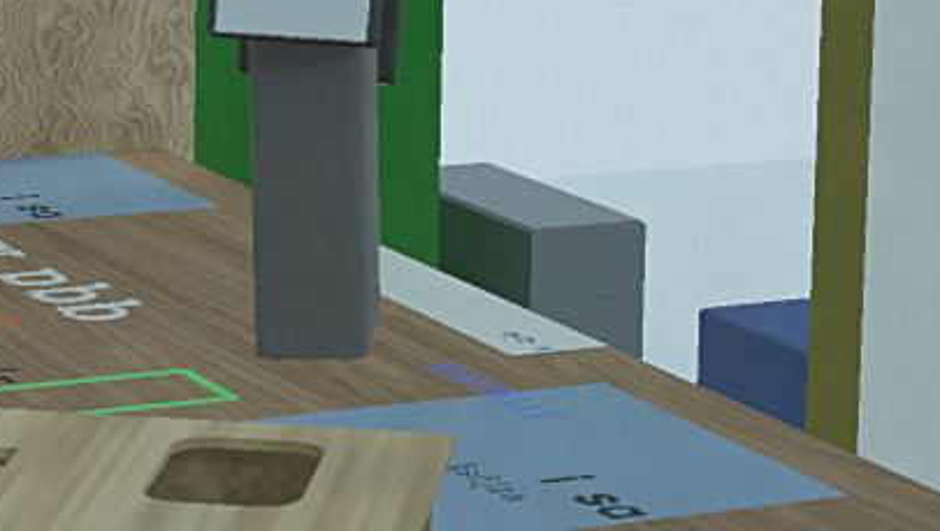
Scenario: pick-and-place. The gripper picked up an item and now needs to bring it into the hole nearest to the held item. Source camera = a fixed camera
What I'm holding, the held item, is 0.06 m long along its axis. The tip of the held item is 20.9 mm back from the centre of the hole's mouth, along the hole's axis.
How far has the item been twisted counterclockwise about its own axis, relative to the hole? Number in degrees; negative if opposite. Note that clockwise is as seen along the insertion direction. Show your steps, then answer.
Across its tip, its midline runs from (264, 331) to (374, 332)
Matched to the hole, that would run from (264, 330) to (373, 333)
So it's rolled about 2° counterclockwise
Answer: 2
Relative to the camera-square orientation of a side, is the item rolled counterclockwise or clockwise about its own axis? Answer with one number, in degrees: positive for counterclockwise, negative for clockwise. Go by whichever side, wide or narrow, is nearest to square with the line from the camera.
-6
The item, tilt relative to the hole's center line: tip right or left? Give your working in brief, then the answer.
Tip at (318, 332)
30 mm back along its center line: (315, 152)
If it were straight, that would be at (322, 150)
The difference has a component of 6.3 px left
At about 6.21 px/mm, that's 6.3 / 6.21 = 1.0 mm
Its tail end leans asin(1.0 / 30) = 2° that way, so its tip points right
Answer: Right
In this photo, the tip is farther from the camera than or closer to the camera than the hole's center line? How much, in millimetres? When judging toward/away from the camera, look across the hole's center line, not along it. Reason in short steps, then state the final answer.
Tip at (318, 332), hole at (234, 470)
Gap along the axis ≈ 20.9 mm
Pushed straight in, it lands at (316, 457)
Its miss has a component of 15.1 px farther from the camera
Scale that way ≈ 1.68 px/mm
Offset = 15.1 / 1.68 = 9.0 mm
Answer: Farther, 9.0 mm
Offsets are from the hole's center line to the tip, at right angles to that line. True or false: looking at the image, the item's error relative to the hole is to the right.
True
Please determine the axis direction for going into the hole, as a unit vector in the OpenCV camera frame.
[-0.01, 0.99, 0.14]
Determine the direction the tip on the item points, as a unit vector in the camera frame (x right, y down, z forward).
[0.02, 0.98, 0.18]
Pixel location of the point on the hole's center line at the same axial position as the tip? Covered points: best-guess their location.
(236, 343)
